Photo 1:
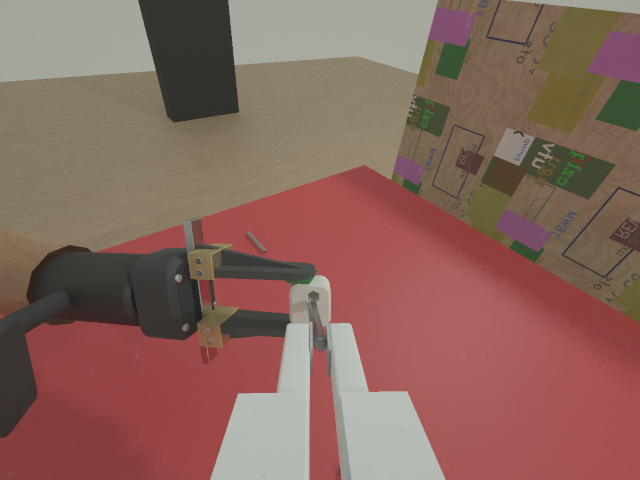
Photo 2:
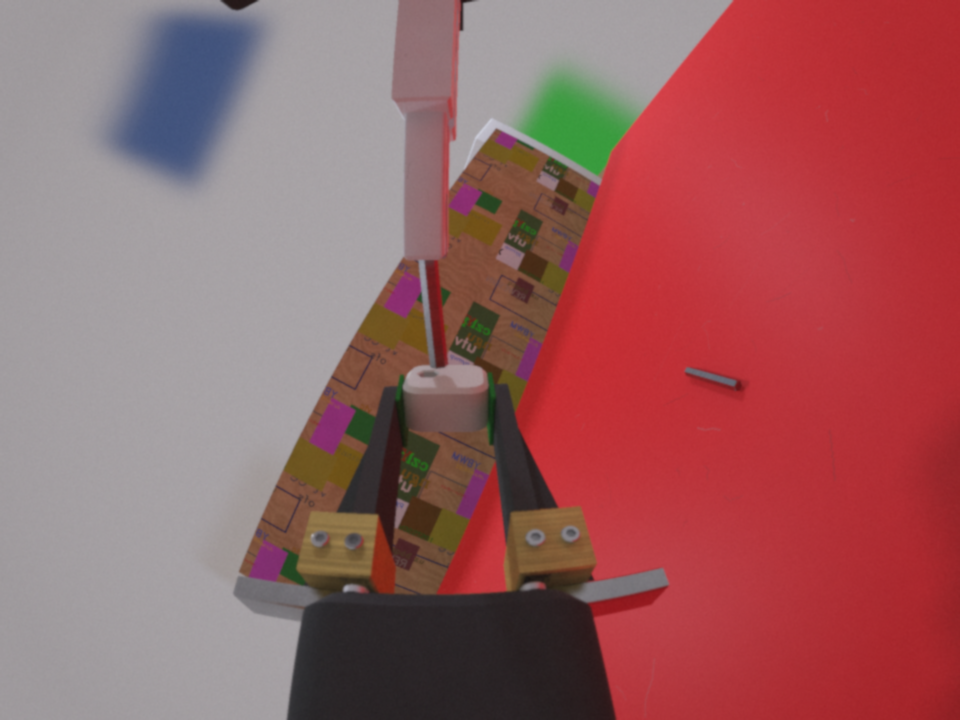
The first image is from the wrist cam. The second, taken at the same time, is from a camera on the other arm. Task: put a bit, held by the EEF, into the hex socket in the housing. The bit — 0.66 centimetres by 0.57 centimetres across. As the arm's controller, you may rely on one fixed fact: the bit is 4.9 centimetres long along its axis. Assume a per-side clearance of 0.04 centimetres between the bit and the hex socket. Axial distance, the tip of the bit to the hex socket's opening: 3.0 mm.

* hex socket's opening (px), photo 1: [313, 297]
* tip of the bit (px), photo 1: [312, 305]
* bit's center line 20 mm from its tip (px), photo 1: [314, 318]
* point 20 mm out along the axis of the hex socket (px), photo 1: [313, 312]
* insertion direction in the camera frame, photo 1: [-0.02, -0.25, 0.97]
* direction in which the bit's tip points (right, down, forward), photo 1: [-0.09, -0.16, 0.98]
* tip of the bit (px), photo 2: [439, 366]
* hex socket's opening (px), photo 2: [428, 373]
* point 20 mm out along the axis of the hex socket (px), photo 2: [426, 319]
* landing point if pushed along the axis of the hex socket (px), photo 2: [439, 374]
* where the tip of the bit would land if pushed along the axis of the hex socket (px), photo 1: [311, 303]
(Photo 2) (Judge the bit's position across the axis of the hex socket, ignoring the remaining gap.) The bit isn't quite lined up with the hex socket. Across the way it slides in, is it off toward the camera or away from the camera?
toward
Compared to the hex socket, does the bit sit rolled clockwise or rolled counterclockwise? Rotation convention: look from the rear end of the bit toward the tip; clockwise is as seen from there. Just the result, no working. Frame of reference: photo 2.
counterclockwise
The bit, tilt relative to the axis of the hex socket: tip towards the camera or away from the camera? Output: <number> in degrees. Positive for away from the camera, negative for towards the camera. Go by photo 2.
-5
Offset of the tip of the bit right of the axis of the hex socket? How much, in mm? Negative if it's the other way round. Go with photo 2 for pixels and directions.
4.2
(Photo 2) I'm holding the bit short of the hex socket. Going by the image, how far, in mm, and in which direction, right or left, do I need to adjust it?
4.2 mm, left
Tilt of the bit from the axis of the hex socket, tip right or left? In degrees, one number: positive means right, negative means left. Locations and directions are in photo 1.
-4
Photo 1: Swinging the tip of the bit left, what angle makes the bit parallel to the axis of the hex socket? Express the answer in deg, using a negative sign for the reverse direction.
-4
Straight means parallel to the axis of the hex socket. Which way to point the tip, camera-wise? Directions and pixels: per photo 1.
Toward the camera.
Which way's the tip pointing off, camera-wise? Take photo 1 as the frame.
Away from the camera.
